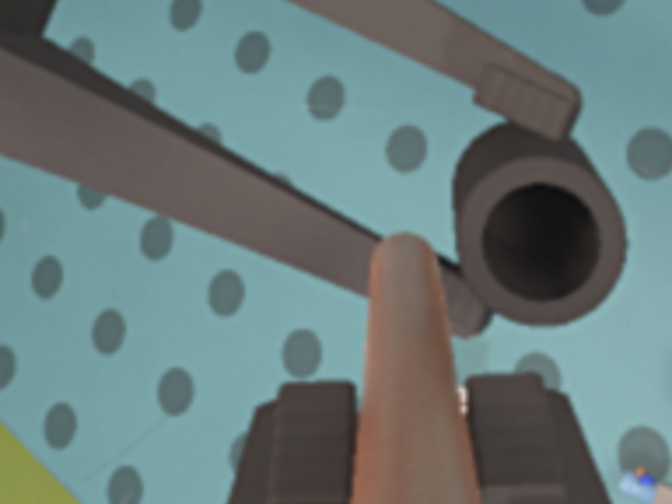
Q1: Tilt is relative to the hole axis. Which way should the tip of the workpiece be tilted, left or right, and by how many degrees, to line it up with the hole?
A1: Right, 2 degrees
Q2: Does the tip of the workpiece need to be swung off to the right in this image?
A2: Yes.
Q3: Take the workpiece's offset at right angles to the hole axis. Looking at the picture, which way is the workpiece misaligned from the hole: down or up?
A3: Down
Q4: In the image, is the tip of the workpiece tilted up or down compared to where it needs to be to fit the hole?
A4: down
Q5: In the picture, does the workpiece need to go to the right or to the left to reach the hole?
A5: It needs to go to the right.
